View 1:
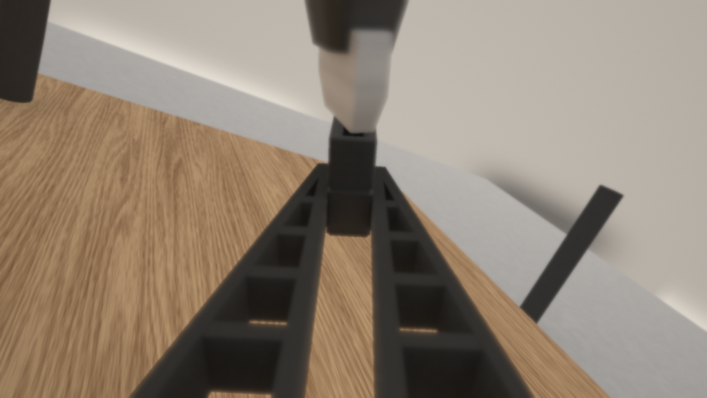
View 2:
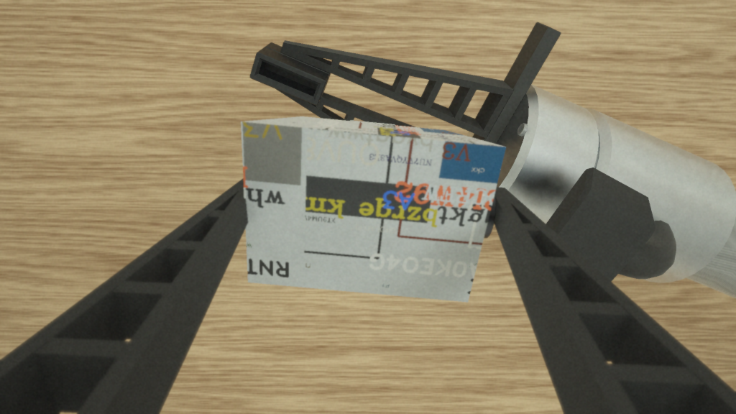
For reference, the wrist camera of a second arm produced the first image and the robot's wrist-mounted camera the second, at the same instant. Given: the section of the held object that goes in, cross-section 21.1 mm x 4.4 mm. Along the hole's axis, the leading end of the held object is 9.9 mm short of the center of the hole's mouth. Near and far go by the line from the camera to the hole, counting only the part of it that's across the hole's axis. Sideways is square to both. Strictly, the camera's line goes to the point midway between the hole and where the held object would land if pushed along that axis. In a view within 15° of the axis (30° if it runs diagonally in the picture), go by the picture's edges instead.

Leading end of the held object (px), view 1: [346, 117]
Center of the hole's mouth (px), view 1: [354, 121]
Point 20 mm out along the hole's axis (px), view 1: [358, 31]
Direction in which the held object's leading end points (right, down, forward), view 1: [-0.05, 0.91, 0.42]
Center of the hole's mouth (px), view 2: [287, 79]
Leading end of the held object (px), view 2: [372, 126]
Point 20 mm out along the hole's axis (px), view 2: [276, 93]
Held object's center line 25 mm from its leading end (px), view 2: [370, 152]
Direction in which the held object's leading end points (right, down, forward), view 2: [0.03, -0.47, 0.88]
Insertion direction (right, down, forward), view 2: [0.03, -0.47, 0.88]
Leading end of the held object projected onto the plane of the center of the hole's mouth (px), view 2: [372, 118]
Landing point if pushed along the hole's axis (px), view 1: [344, 176]

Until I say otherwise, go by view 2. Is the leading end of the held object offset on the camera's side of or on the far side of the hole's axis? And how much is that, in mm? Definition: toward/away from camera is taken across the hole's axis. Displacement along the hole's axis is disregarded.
1.2 mm to the far side

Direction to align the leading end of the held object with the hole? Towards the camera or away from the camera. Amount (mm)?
1.2 mm towards

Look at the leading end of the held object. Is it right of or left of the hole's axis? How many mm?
34.6 mm right

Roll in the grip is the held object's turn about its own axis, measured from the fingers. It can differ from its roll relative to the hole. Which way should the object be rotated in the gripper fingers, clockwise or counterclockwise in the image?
Counterclockwise

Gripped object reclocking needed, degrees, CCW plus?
+3°

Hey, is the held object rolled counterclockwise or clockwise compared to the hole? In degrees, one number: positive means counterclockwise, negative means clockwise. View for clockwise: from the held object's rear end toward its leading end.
+18

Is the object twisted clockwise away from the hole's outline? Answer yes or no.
No

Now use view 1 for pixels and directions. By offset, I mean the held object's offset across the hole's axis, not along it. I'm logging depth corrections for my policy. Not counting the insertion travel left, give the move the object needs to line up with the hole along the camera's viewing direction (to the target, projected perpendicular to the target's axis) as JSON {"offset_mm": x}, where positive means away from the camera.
{"offset_mm": 34.6}
